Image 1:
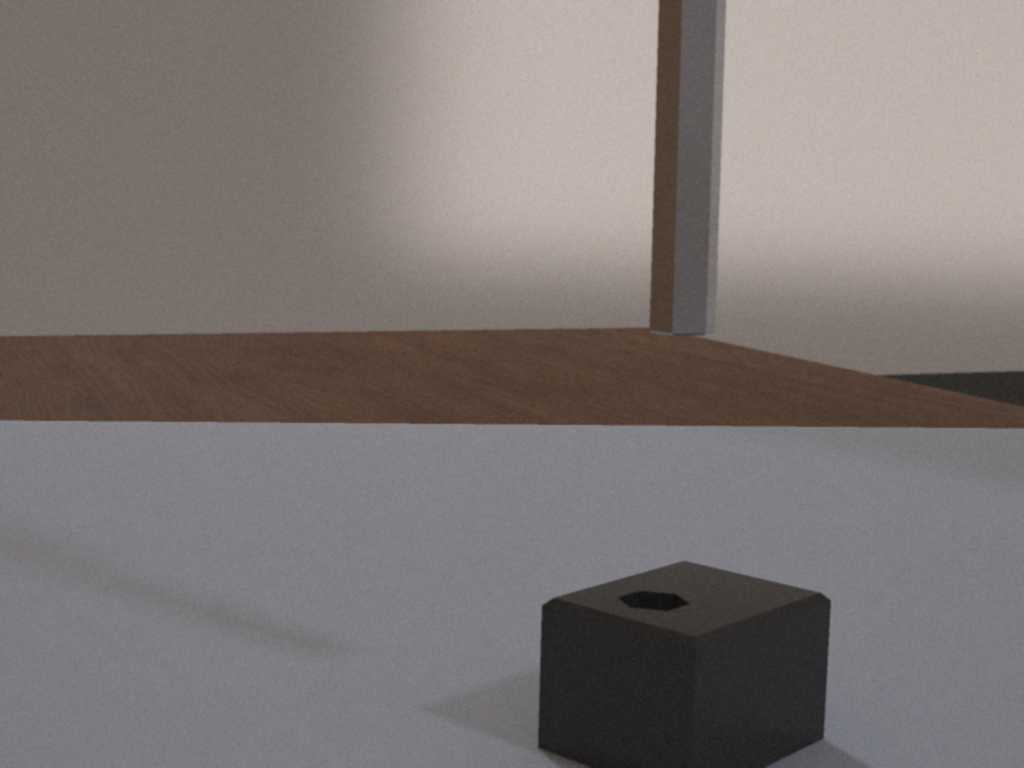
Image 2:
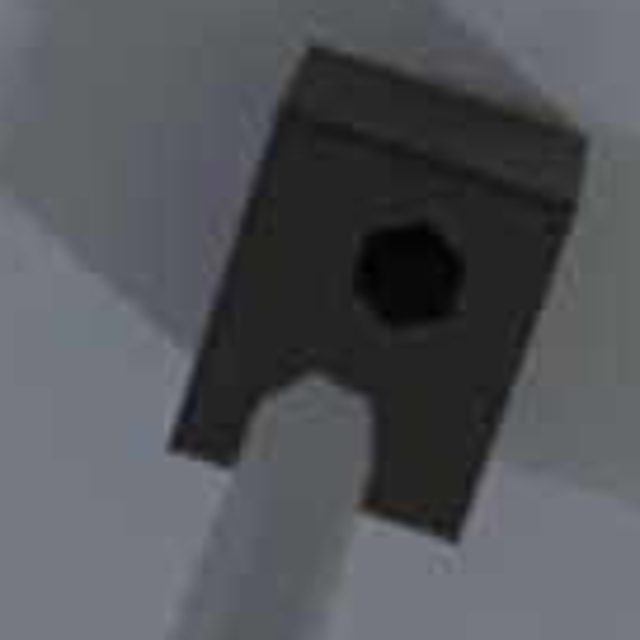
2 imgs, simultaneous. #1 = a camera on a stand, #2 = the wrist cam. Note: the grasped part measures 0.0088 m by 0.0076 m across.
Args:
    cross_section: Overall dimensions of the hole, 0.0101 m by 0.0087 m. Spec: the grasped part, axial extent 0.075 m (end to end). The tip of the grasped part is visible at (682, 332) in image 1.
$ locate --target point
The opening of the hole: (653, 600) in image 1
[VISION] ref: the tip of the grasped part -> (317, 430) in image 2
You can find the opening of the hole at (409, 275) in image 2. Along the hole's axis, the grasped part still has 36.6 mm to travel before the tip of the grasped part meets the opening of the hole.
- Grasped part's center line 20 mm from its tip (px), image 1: (687, 178)
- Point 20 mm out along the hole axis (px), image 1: (659, 455)
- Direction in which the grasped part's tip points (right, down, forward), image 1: [-0.02, 0.99, 0.13]
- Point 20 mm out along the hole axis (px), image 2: (382, 359)
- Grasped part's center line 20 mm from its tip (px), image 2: (279, 542)
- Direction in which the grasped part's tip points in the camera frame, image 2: [-0.01, -0.28, 0.96]
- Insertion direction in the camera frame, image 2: [0.00, -0.29, 0.96]
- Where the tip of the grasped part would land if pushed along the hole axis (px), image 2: (374, 266)
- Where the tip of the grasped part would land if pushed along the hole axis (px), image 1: (671, 604)

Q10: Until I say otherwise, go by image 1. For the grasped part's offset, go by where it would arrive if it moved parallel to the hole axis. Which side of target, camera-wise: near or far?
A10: Near.

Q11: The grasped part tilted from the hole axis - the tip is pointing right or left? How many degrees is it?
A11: 0°

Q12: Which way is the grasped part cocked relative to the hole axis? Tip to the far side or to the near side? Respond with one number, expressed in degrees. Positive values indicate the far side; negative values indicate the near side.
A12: 0

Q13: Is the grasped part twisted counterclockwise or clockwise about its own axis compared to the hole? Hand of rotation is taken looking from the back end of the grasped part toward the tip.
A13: Counterclockwise
